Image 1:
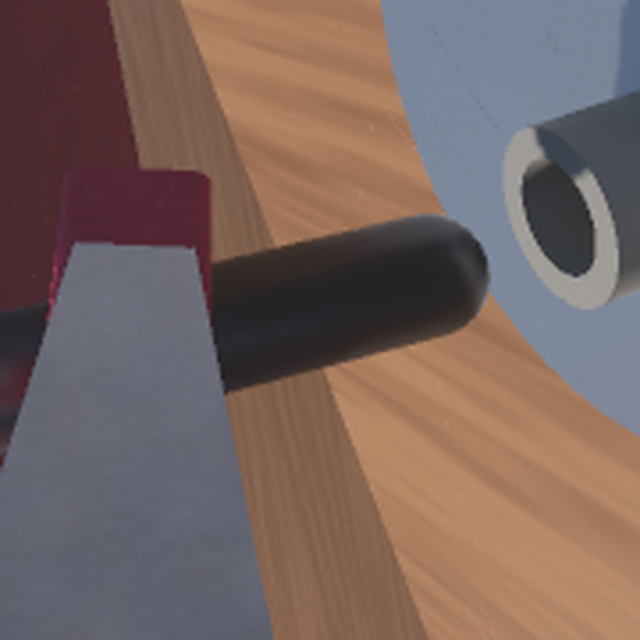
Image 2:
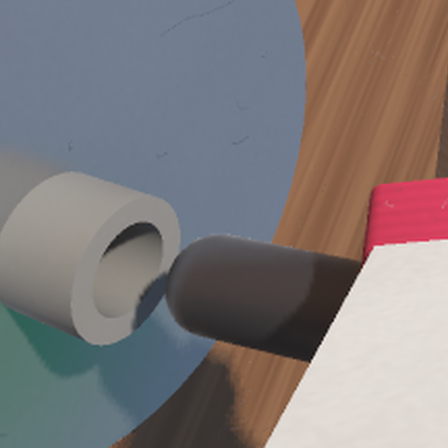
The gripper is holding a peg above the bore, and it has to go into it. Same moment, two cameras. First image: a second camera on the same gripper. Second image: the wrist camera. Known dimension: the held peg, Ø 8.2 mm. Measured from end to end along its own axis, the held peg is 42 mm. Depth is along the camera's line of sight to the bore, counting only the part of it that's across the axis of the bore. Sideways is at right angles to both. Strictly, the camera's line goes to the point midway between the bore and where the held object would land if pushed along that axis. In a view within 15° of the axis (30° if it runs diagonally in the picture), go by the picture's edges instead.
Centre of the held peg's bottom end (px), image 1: [481, 261]
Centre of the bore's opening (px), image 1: [557, 217]
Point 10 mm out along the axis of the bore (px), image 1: [438, 260]
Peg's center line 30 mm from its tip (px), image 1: [61, 366]
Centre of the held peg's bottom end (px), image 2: [176, 275]
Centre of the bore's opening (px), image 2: [129, 269]
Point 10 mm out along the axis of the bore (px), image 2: [213, 300]
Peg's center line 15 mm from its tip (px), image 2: [326, 309]
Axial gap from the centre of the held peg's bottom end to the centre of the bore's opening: 6.3 mm
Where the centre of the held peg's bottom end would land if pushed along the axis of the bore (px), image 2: [123, 256]
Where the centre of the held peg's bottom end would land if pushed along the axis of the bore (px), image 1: [554, 234]

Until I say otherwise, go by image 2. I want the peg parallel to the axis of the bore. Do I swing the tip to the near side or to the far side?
Far side

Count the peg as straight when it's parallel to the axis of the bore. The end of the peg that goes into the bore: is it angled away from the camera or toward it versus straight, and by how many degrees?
Toward the camera, 4°

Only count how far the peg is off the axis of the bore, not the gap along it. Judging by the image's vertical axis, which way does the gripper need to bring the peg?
Down

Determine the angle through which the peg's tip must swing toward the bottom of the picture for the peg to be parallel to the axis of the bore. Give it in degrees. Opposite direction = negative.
-6

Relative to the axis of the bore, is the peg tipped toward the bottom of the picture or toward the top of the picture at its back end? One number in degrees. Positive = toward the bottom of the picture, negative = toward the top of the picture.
-6

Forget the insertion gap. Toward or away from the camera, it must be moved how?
Away from the camera

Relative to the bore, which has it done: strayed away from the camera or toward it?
toward
